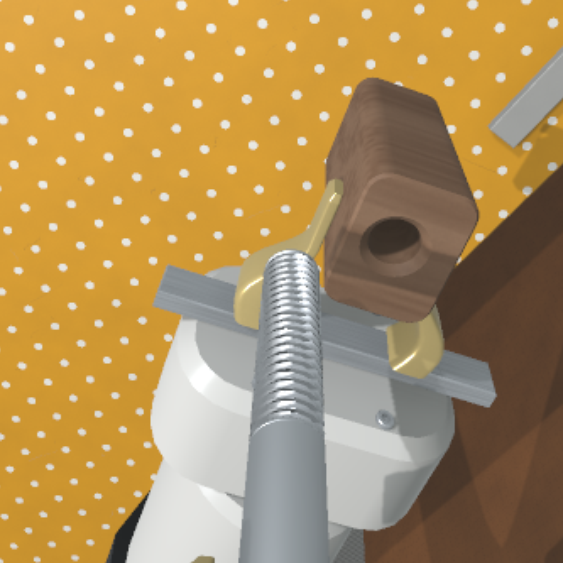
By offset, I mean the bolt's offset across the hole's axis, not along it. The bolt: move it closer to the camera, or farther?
Farther
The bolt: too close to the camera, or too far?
Too close
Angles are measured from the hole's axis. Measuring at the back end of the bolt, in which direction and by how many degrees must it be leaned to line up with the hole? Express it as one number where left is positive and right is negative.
+2°
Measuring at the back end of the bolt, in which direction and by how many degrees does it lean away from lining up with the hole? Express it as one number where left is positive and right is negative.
-2°
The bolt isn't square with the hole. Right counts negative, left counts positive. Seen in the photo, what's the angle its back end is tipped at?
-2°
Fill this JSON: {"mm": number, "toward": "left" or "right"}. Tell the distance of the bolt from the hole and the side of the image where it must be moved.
{"mm": 23, "toward": "right"}
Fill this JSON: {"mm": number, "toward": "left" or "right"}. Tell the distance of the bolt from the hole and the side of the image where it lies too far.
{"mm": 23, "toward": "left"}
